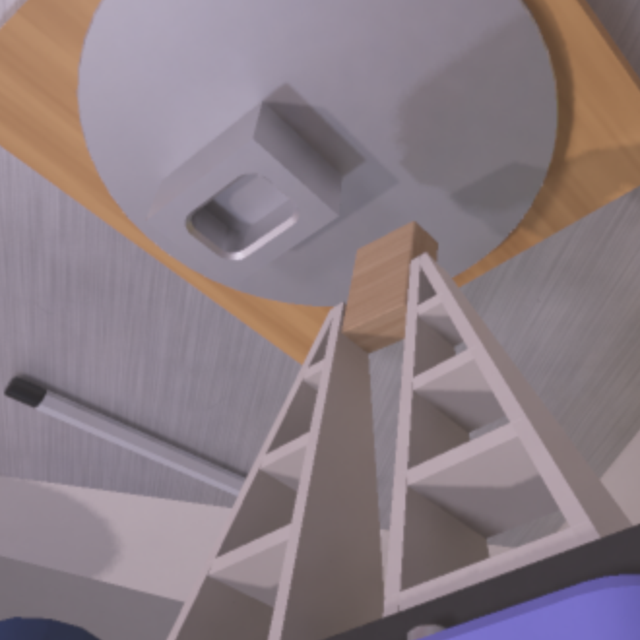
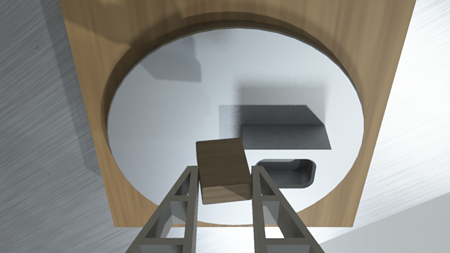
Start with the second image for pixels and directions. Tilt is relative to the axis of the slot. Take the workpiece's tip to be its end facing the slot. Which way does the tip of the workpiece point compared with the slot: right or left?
Left
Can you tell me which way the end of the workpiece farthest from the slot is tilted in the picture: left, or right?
Right
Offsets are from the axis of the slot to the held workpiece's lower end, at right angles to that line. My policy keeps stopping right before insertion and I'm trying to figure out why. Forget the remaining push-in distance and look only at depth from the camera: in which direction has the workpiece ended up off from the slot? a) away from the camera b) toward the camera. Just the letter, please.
b
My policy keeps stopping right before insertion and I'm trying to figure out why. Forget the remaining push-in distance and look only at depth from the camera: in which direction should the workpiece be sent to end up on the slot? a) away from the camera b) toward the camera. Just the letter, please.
a
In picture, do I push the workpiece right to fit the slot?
Yes
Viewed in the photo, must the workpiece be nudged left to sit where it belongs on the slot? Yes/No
No
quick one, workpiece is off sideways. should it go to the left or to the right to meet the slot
to the right
